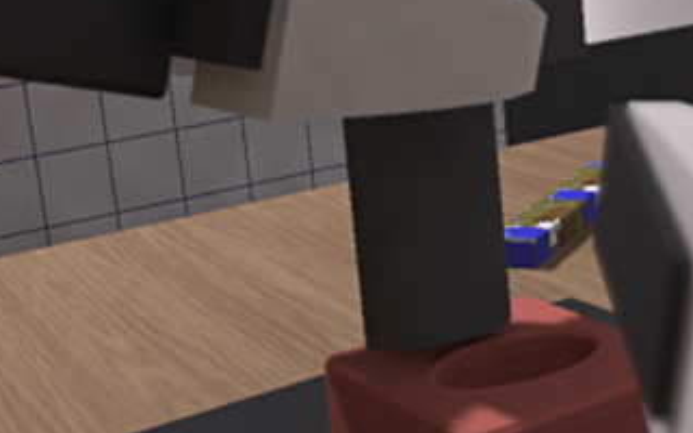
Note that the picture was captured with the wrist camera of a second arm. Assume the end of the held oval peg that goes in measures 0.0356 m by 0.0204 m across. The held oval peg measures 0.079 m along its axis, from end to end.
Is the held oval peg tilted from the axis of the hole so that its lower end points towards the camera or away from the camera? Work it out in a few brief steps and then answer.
If it were straight, the held oval peg would be seen about 70° from end-on
It's seen about 74° from end-on
Its tail end leans 74 - 70 = 4° away from the camera, so its lower end points towards the camera
So: Towards

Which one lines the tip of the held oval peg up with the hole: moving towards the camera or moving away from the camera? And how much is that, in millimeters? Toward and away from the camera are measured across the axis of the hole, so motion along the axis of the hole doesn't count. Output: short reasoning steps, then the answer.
Lower end at (439, 329), hole at (515, 356)
Gap along the axis ≈ 2.8 mm
Pushed straight in, it lands at (440, 342)
Its miss has a component of 20.0 px away from the camera
Scale that way ≈ 1.74 px/mm
Offset = 20.0 / 1.74 = 11.5 mm
So: Towards, 11.5 mm

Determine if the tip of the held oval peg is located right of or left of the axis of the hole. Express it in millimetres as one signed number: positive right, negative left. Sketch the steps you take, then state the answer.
Lower end at (439, 329), hole at (515, 356)
Gap along the axis ≈ 2.8 mm
Pushed straight in, it lands at (440, 342)
Its miss has a component of 73.4 px left
Scale that way ≈ 4.8 px/mm
Offset = 73.4 / 4.8 = 15.3 mm
So: -15.3

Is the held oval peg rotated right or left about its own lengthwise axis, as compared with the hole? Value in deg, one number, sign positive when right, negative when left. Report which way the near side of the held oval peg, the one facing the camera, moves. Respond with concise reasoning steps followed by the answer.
Across its lower end, its midline runs from (370, 348) to (504, 312)
Matched to the hole, that would run from (369, 348) to (506, 312)
So it's rolled about 1° right
So: 1

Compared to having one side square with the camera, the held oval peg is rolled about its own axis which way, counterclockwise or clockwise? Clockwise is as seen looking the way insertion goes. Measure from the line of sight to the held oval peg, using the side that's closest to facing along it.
Counterclockwise
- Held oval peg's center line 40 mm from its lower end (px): (422, 145)
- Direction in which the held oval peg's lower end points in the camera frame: [0.10, 0.98, 0.15]
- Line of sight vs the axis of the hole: 68°
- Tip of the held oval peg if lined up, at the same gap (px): (514, 344)
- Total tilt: 5°
